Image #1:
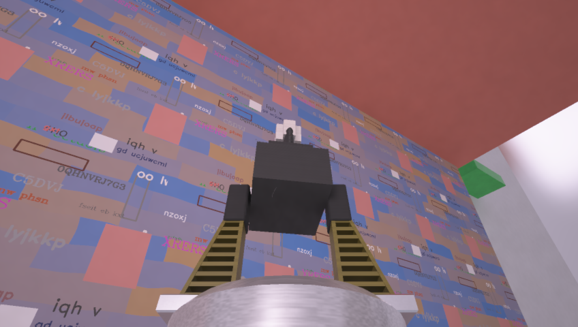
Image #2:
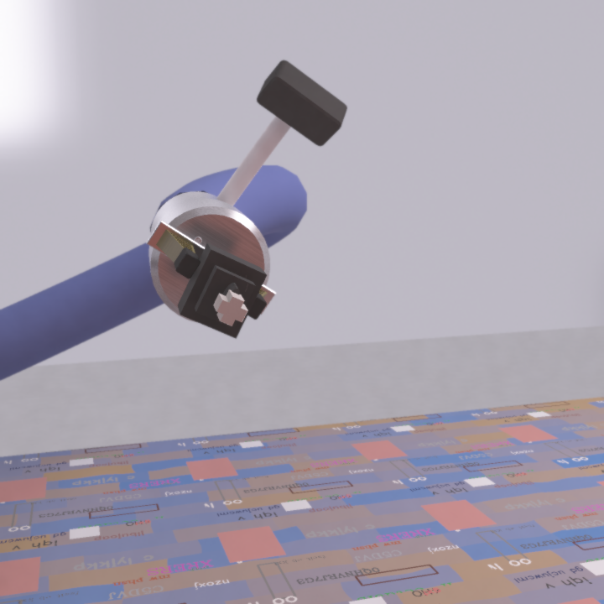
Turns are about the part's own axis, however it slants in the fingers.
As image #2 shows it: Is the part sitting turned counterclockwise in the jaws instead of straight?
yes
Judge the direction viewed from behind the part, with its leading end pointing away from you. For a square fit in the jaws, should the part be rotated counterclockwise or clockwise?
counterclockwise
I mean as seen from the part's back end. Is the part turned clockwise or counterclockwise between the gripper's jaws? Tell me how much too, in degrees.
clockwise, 7.8°
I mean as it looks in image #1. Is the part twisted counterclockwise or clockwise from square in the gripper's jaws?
clockwise
